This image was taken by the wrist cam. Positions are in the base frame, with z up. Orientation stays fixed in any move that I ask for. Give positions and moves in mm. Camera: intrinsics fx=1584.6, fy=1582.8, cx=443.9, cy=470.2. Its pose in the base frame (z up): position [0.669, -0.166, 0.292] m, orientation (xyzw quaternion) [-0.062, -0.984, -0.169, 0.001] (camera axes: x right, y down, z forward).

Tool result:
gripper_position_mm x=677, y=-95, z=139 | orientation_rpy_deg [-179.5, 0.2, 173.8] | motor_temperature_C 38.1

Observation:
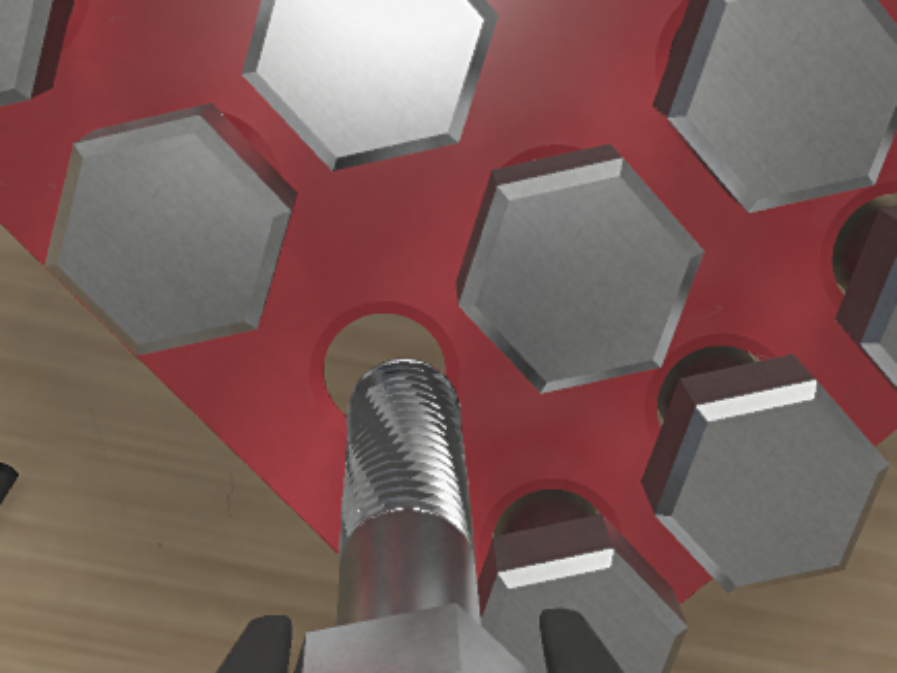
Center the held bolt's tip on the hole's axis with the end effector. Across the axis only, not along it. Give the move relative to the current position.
x=2, y=-5, z=0

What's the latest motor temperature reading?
38.1 C

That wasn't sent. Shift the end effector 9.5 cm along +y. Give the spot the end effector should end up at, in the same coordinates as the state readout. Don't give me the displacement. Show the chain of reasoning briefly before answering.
Now at x=677, y=-95, z=139
Move by x=0, y=95, z=0
x: 677 + 0 = 677
y: -95 + 95 = 0
z: 139 + 0 = 139
Answer: x=677, y=0, z=139
